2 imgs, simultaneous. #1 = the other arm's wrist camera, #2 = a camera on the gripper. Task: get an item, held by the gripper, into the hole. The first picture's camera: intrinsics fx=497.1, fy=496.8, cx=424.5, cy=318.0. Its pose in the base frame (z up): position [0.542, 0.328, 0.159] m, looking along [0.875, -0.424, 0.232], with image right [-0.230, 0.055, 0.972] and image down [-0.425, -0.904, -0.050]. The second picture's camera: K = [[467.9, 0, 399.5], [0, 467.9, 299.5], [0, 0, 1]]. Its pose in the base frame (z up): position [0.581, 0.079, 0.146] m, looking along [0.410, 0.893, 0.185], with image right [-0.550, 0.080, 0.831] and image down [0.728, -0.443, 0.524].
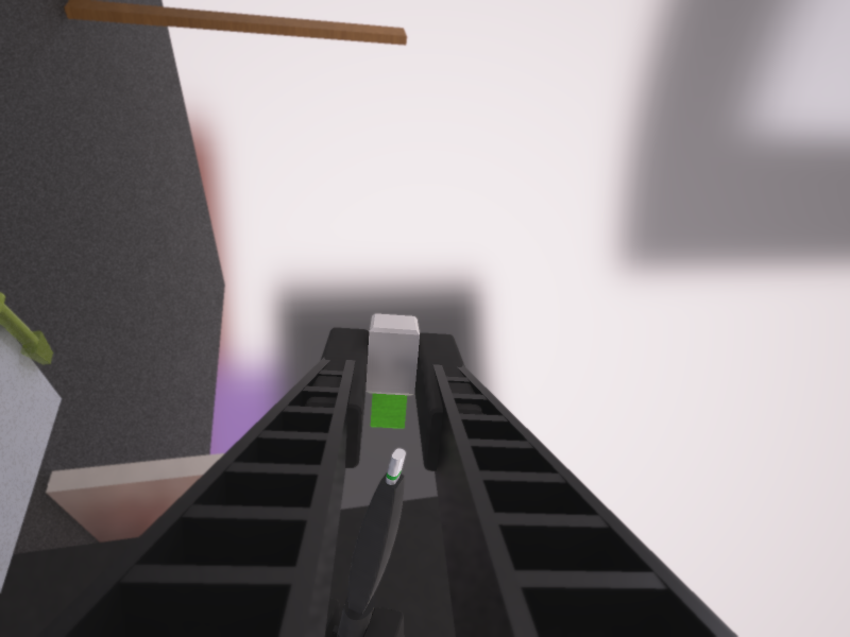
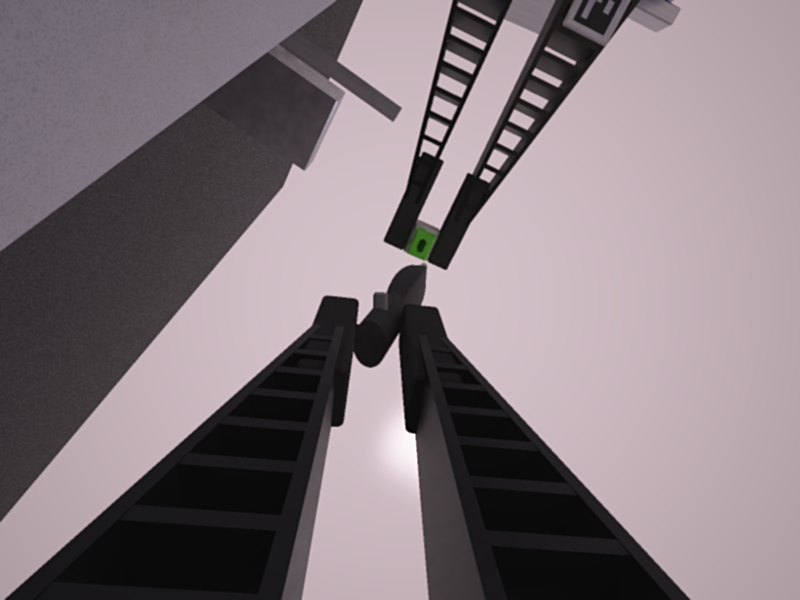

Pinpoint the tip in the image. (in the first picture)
x=398, y=454

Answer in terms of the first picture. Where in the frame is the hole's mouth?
x=387, y=418

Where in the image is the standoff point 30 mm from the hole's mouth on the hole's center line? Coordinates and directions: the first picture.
x=379, y=526

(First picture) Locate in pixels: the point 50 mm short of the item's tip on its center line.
x=361, y=597

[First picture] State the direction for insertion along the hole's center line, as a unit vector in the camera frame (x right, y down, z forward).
[0.09, -0.96, -0.26]

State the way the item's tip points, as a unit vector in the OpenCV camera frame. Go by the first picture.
[0.23, -0.92, -0.32]

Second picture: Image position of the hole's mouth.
x=421, y=245

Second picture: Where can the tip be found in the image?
x=423, y=269

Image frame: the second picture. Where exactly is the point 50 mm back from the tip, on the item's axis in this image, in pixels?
x=393, y=310

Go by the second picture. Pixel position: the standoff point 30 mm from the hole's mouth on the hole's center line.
x=420, y=260

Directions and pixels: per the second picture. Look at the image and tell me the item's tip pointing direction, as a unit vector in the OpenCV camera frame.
[0.21, -0.29, 0.93]

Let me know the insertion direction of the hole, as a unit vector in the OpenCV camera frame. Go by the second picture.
[0.05, -0.28, 0.96]

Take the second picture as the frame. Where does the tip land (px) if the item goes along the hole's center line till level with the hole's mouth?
x=423, y=262

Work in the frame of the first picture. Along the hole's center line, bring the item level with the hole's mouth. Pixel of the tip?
x=402, y=408

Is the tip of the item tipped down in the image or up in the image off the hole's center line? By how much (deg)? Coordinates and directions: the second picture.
Up, 1.1°

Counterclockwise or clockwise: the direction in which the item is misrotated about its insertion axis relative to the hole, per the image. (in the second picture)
counterclockwise

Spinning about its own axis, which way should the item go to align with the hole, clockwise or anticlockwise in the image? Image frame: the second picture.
It should go clockwise.

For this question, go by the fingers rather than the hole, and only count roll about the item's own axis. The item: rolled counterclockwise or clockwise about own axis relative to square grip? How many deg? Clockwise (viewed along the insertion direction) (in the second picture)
Counterclockwise, 5.5°

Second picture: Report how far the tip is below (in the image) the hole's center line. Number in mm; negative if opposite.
6.8

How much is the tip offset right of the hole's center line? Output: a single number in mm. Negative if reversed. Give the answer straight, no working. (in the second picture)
1.0

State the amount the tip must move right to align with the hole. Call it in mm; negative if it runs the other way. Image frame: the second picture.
-1.0

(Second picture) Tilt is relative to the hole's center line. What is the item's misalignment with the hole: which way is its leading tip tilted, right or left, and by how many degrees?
Right, 9.5 degrees

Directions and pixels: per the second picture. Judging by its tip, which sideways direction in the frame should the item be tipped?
Left

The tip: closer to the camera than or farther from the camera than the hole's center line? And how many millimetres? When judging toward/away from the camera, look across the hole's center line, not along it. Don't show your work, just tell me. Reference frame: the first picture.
Farther, 6.0 mm

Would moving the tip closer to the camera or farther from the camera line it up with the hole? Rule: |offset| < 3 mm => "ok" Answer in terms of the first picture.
Closer

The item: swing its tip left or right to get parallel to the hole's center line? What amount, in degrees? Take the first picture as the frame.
Left, 8.4°

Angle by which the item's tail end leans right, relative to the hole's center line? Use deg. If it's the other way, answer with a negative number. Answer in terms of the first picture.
-8.4
